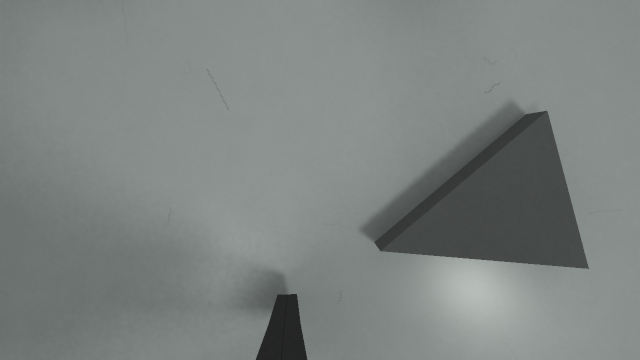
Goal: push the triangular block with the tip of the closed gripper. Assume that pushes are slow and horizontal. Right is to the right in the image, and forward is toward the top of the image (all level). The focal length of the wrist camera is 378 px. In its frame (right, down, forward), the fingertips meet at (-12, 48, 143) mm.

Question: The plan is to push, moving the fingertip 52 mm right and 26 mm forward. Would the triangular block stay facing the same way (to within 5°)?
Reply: No

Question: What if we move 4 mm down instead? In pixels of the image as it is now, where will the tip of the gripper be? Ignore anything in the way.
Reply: (288, 300)

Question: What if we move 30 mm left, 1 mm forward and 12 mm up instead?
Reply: (199, 318)
